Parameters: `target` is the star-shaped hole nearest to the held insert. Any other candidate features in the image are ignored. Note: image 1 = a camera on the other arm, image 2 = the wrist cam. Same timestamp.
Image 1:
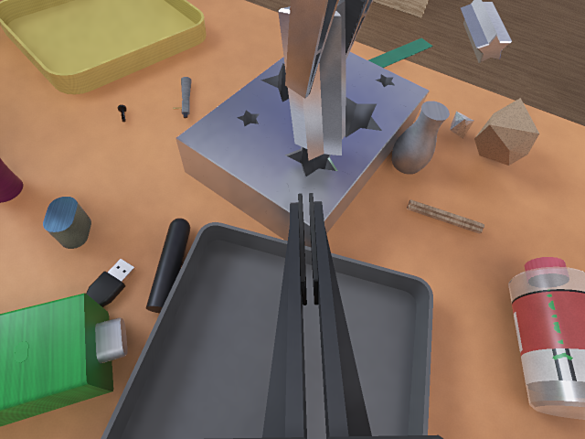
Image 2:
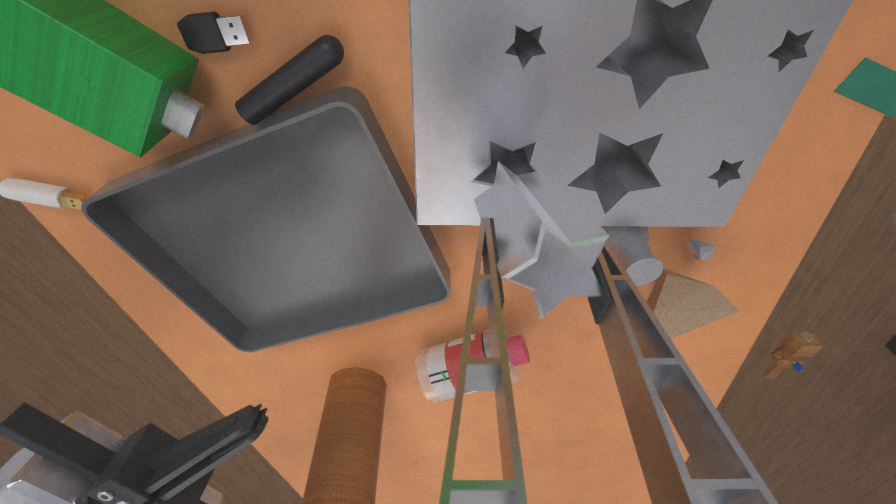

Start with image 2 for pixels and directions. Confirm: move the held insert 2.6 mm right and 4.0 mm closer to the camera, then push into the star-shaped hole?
No. Swing the held insert's tail end 6.4° left and 13.9° farther from the camera, pivoting on its tip. Roll it 12.3° counterclockwise, as seen from its tail end. Then make that move, and push it straight in.
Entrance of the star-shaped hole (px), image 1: (313, 156)
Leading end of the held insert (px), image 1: (321, 145)
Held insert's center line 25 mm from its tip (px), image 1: (319, 112)
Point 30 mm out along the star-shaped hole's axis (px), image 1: (320, 125)
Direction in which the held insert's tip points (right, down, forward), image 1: [0.11, 0.66, 0.74]
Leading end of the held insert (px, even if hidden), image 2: (510, 194)
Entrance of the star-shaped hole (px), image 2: (509, 171)
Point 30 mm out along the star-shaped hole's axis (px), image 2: (518, 203)
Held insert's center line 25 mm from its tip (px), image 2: (520, 211)
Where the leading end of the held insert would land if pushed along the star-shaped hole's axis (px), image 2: (506, 179)
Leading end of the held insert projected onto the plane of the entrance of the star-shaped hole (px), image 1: (318, 160)
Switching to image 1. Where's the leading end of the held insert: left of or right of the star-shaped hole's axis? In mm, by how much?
3.8 mm right
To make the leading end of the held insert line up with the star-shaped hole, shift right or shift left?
Left
